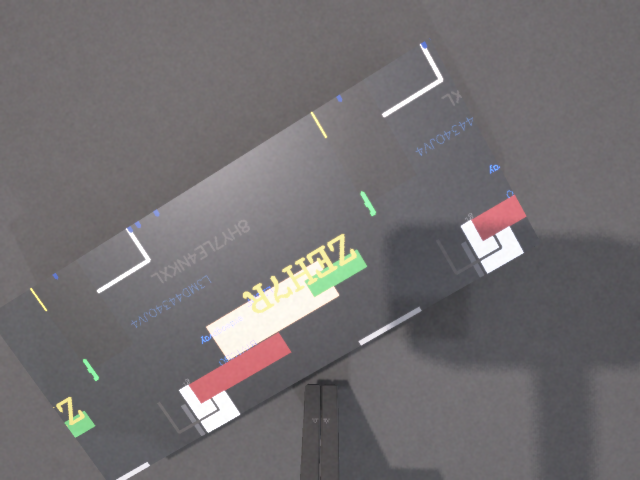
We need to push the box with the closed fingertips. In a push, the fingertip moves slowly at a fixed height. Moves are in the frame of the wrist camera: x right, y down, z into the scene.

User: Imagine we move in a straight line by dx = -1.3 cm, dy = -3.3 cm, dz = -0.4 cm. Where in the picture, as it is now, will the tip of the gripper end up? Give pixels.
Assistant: (277, 290)

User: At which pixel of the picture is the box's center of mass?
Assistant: (264, 271)

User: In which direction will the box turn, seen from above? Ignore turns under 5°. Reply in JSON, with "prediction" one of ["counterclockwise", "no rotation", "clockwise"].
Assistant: {"prediction": "no rotation"}
